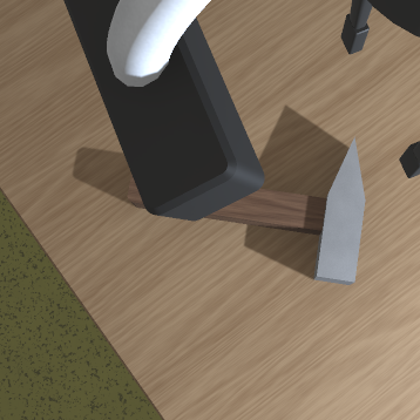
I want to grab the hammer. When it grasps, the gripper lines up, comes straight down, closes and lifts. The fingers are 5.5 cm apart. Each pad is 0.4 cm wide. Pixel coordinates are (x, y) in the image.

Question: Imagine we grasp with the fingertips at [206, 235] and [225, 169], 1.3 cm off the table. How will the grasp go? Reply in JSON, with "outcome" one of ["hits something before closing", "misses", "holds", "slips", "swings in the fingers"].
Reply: {"outcome": "swings in the fingers"}
